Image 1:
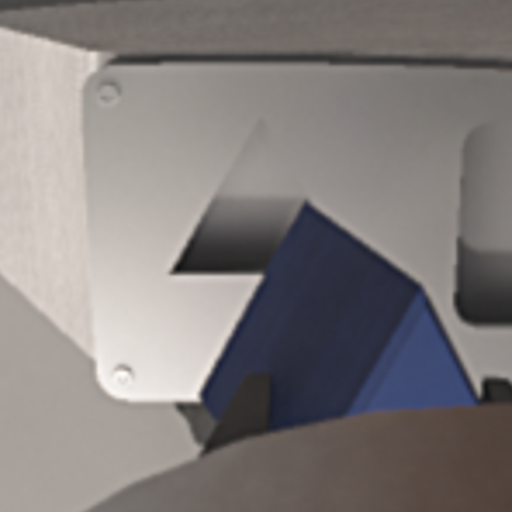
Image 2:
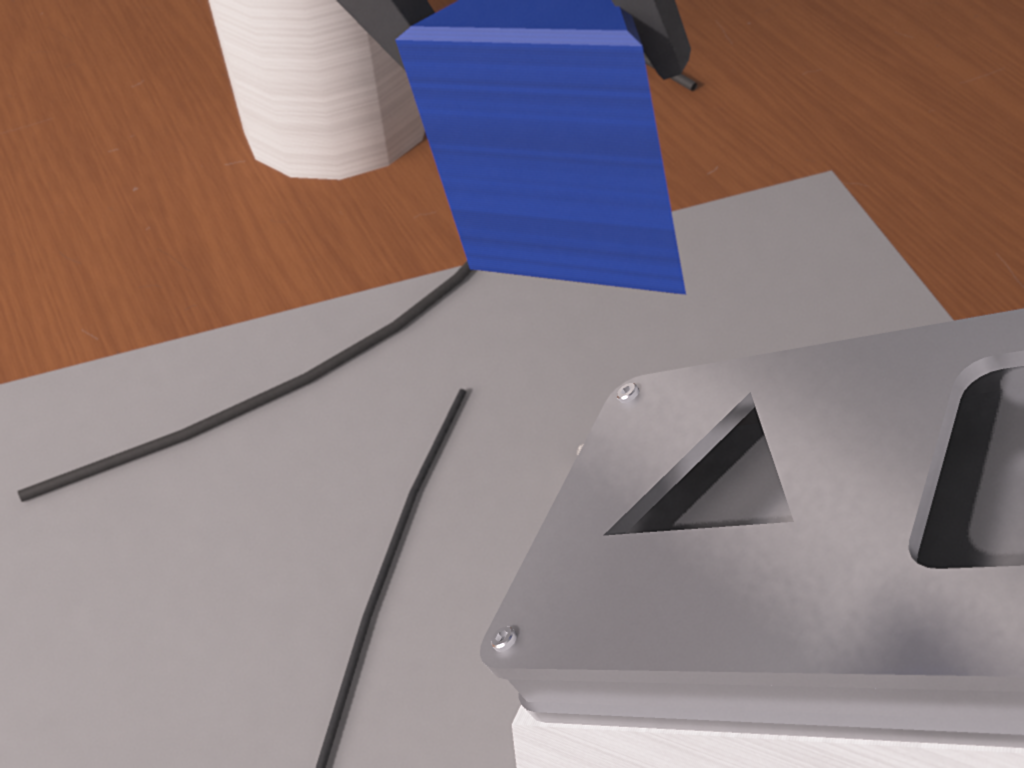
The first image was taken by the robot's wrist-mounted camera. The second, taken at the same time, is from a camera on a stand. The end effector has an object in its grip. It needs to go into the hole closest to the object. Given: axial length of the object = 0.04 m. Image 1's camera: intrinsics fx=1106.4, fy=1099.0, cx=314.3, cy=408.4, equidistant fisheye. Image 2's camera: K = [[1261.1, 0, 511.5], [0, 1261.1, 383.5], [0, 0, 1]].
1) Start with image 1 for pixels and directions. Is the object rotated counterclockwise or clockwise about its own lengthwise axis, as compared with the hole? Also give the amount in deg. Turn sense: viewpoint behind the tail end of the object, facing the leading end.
Clockwise, 1°
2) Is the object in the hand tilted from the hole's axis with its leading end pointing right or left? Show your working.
Leading end at (299, 319)
30 mm back along its center line: (382, 401)
If it were straight, that would be at (295, 405)
The difference has a component of 86.6 px right
At about 7.79 px/mm, that's 86.6 / 7.79 = 11.1 mm
Its tail end leans asin(11.1 / 30) = 22° that way, so its leading end points left
Answer: Left
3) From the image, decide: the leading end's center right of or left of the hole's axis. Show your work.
Leading end at (299, 319), hole at (261, 223)
Gap along the axis ≈ 50.0 mm
Pushed straight in, it lands at (303, 225)
Its miss has a component of 42.2 px right
Scale that way ≈ 5.16 px/mm
Offset = 42.2 / 5.16 = 8.2 mm
Answer: Right
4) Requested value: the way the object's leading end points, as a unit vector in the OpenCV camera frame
[-0.37, -0.42, 0.83]
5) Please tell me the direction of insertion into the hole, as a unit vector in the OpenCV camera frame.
[0.00, -0.44, 0.90]
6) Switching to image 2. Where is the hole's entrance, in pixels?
(713, 480)
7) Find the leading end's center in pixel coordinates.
(600, 244)
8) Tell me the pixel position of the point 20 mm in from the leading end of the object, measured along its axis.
(574, 129)
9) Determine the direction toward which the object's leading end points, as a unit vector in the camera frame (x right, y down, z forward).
[0.23, 0.70, 0.67]
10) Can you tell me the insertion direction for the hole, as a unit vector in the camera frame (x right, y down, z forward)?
[0.54, 0.71, 0.46]
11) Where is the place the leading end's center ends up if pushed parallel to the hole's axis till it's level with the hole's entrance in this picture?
(755, 477)
